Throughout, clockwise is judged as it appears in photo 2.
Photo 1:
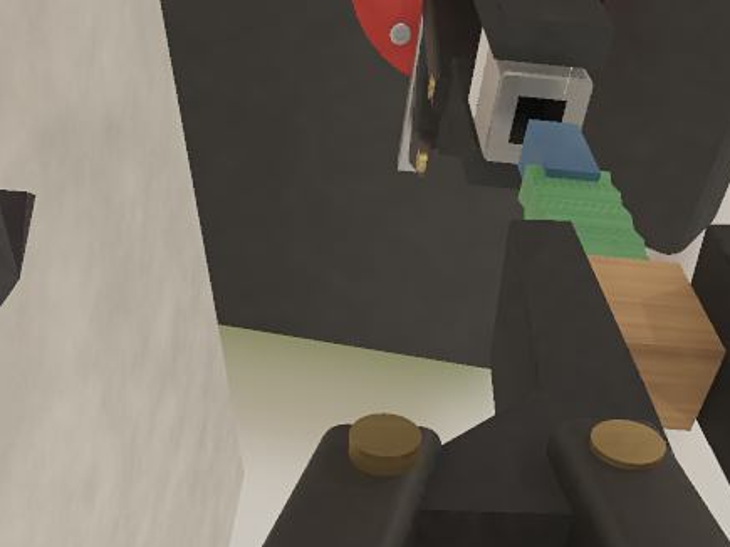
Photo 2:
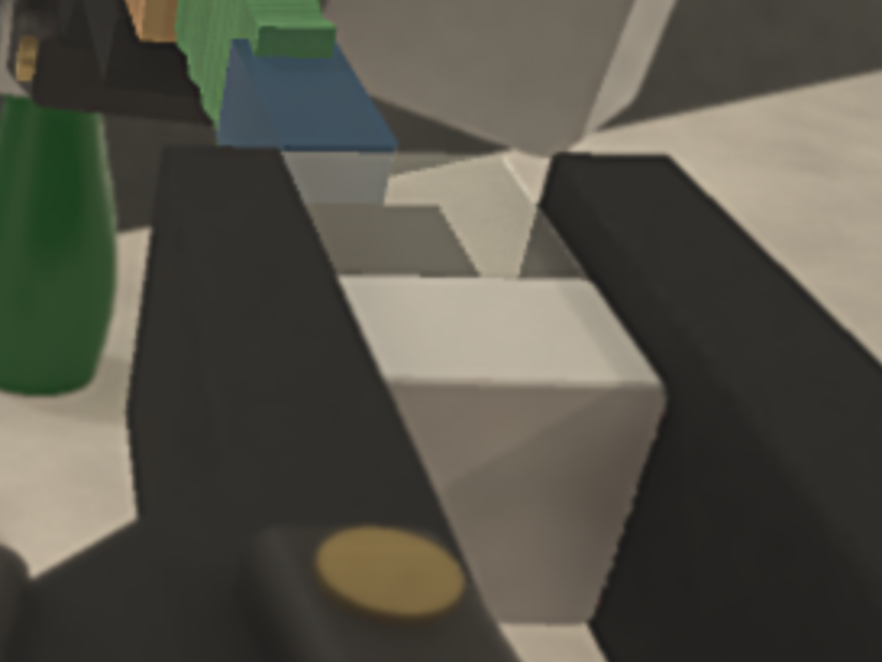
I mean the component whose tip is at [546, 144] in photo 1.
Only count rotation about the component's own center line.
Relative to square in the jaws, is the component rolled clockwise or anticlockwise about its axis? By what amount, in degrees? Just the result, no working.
4 degrees anticlockwise
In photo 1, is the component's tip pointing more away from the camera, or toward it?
Away
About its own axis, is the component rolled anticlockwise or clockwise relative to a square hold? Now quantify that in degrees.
4 degrees anticlockwise
